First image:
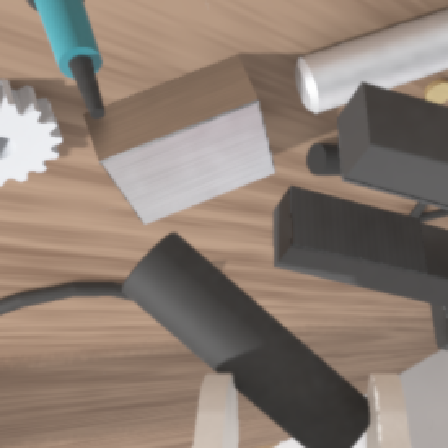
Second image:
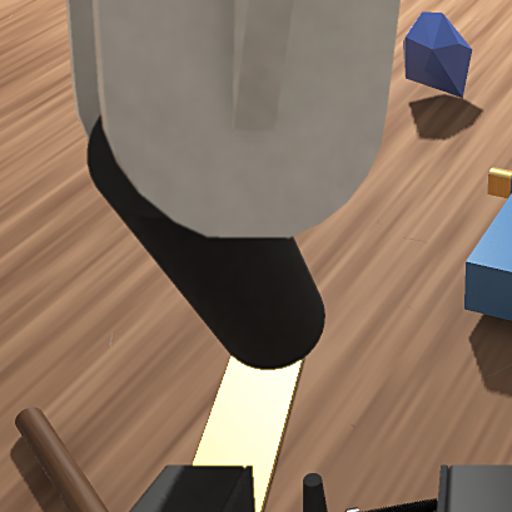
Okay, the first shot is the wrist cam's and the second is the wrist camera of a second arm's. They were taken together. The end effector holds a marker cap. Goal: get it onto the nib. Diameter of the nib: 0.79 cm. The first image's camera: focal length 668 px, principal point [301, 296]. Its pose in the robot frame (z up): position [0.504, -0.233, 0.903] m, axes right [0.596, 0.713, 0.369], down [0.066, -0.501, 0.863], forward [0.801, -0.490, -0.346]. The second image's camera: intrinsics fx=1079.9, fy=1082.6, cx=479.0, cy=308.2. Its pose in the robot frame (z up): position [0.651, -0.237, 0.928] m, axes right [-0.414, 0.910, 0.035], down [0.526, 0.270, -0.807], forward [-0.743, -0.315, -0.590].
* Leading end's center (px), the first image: [148, 260]
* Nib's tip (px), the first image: [98, 114]
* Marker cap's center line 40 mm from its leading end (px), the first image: [346, 431]
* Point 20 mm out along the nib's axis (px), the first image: [133, 216]
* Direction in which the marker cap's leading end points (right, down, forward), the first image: [-0.75, -0.66, -0.05]
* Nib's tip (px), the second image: [312, 479]
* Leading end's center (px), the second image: [272, 319]
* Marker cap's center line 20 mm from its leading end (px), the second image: [229, 250]
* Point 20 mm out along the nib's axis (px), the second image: [302, 357]
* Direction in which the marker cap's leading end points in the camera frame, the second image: [0.02, 0.34, 0.94]
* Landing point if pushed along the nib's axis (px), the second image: [288, 485]
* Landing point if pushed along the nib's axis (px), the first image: [102, 126]
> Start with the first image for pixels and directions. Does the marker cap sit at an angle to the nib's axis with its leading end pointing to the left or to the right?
Left
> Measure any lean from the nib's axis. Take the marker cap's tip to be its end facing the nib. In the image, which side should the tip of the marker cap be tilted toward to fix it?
Right
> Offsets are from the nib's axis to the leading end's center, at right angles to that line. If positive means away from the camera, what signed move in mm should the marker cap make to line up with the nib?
-3.1 mm
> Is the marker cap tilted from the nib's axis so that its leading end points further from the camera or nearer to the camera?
Nearer
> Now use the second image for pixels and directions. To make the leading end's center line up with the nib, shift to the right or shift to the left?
Right
